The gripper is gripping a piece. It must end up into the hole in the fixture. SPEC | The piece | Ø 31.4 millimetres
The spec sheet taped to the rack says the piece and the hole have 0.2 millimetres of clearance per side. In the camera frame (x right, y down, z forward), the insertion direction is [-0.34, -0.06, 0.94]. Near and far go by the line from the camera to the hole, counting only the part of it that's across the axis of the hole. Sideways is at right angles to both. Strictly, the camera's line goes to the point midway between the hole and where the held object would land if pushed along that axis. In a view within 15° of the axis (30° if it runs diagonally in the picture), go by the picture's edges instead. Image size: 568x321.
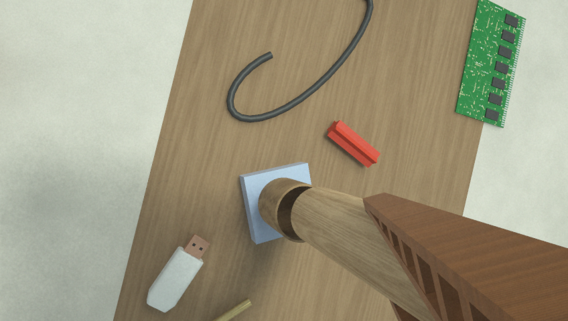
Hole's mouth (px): (303, 213)
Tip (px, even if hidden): (315, 214)
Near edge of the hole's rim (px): (280, 202)
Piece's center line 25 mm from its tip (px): (337, 224)
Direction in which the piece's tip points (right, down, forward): [-0.34, -0.06, 0.94]
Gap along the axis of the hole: 9.0 mm
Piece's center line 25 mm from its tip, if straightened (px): (337, 224)
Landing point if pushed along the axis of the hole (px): (309, 211)
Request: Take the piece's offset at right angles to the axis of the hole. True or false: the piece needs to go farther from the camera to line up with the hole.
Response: False
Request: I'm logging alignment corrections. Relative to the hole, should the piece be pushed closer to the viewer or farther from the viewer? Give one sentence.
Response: It should be pushed closer to the viewer.
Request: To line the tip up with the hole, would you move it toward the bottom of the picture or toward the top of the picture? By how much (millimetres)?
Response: Down, 2.7 mm
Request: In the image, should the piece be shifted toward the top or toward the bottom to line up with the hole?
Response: Toward the bottom
